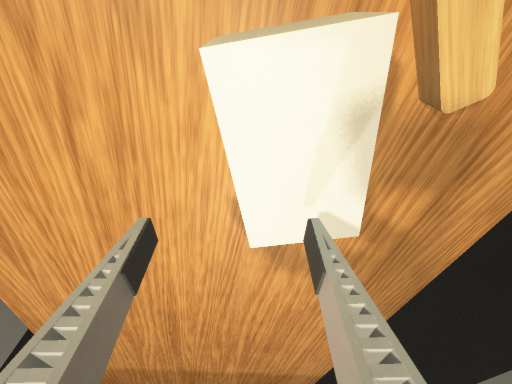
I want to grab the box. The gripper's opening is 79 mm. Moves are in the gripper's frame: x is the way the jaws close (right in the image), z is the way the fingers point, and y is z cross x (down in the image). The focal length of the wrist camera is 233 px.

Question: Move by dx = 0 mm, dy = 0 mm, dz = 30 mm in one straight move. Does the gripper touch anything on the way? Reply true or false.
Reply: true

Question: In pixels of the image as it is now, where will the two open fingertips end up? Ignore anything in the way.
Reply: (170, 193) and (296, 194)

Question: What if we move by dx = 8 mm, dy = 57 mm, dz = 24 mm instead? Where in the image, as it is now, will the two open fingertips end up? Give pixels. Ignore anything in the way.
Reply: (194, 258) and (299, 258)

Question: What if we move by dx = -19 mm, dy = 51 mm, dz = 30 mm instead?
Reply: (158, 246) and (263, 246)
